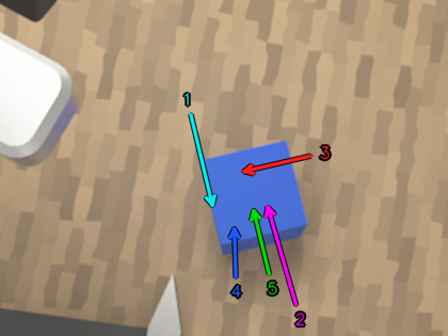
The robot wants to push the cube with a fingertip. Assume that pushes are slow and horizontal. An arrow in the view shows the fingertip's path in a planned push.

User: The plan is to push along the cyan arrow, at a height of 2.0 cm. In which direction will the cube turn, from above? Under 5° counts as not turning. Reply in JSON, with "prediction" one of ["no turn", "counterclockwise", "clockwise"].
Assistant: {"prediction": "counterclockwise"}
